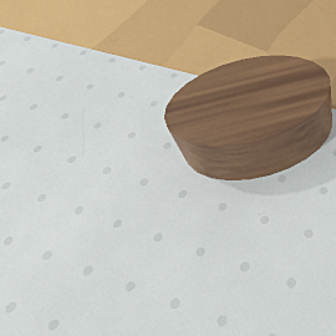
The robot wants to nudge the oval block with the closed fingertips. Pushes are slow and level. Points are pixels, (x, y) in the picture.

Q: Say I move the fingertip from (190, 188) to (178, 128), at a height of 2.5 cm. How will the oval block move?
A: It slides, and turns clockwise by about 25° (seen from above).
